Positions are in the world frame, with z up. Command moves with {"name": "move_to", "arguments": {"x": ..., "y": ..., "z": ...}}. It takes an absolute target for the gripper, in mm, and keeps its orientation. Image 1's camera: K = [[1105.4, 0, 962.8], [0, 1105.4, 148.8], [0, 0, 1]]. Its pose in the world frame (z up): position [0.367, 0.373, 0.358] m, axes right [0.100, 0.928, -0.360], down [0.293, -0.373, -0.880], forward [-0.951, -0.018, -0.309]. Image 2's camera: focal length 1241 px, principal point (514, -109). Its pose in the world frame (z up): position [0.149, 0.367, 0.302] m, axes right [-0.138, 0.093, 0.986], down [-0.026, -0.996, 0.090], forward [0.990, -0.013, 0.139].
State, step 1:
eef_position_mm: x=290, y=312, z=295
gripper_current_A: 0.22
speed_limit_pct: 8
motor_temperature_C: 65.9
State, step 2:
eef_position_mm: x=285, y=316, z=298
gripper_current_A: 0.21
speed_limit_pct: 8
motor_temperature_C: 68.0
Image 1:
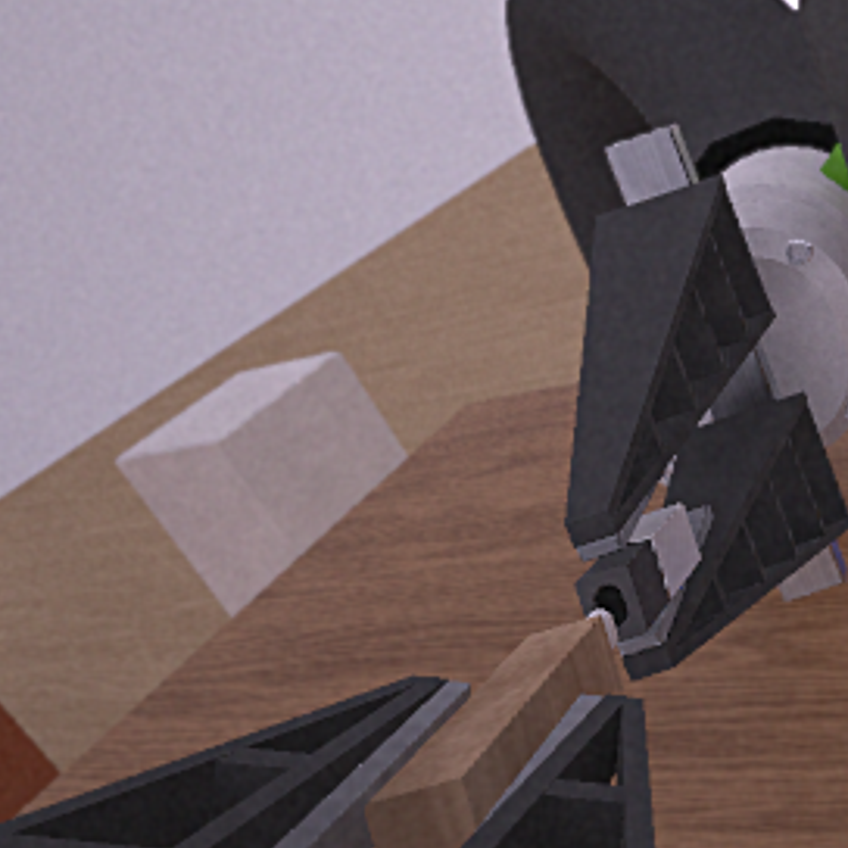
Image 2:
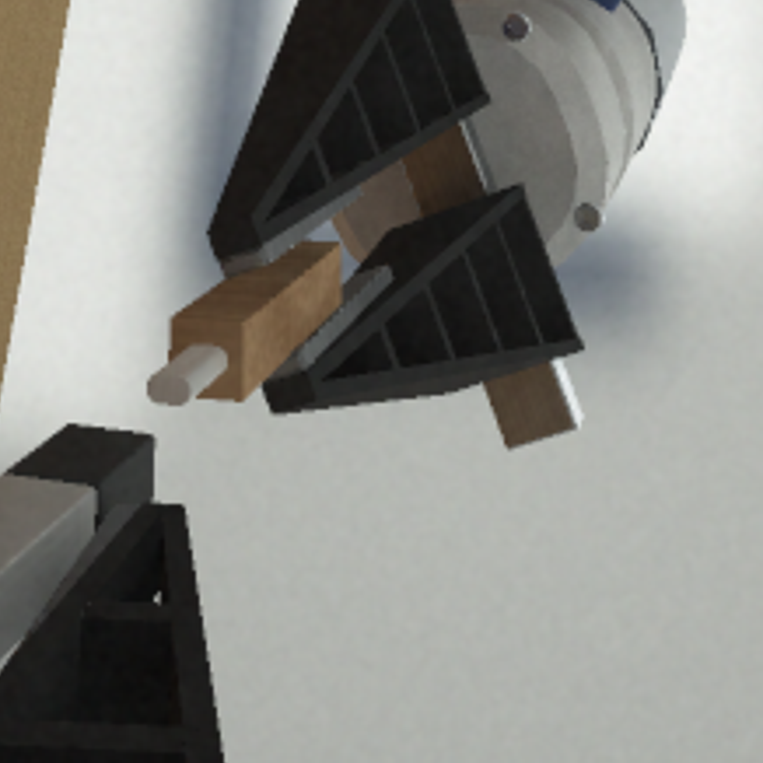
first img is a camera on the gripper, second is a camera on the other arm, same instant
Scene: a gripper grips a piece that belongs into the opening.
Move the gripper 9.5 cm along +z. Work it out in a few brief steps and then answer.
Now at x=285, y=316, z=298
Move by x=0, y=0, z=95
x: 285 + 0 = 285
y: 316 + 0 = 316
z: 298 + 95 = 393
So: {"name": "move_to", "arguments": {"x": 285, "y": 316, "z": 393}}
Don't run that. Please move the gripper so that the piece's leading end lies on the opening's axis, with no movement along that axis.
{"name": "move_to", "arguments": {"x": 285, "y": 313, "z": 298}}
